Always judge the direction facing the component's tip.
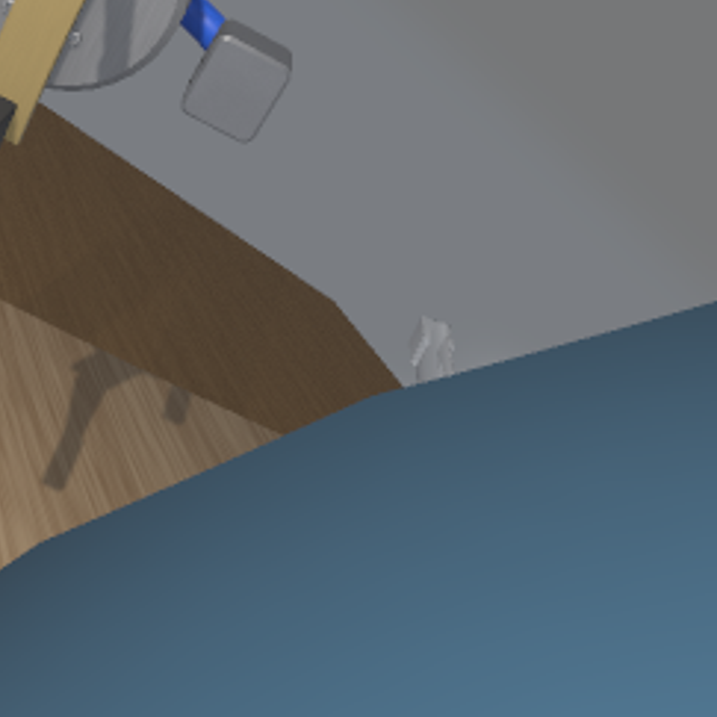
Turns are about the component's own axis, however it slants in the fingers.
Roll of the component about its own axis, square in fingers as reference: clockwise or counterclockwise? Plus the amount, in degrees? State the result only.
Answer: 23° counterclockwise
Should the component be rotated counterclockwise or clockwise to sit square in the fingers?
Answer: clockwise
